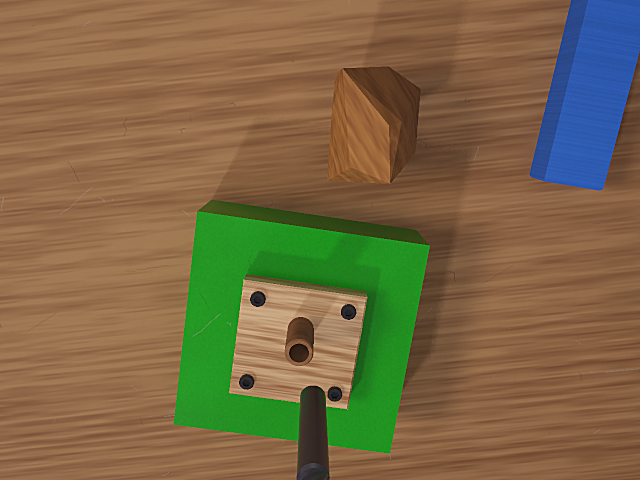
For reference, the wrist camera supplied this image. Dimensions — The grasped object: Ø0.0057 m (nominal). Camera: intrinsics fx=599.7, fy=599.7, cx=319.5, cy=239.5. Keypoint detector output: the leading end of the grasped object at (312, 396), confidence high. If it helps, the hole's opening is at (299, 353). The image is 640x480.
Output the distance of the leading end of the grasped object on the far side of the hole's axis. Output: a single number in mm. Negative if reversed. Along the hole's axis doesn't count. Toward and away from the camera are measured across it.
-8.5
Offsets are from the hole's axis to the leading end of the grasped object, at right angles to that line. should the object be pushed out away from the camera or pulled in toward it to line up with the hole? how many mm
pushed out away from the camera, 8.5 mm
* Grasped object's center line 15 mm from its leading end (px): (313, 430)
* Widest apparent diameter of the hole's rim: 20 px
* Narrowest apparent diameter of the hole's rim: 19 px
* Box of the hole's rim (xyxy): [289, 343, 309, 362]
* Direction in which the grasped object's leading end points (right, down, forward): [-0.01, -0.20, 0.98]
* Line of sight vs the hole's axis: 22°
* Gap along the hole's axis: 44.8 mm
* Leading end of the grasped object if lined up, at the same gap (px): (293, 430)
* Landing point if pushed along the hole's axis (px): (313, 326)
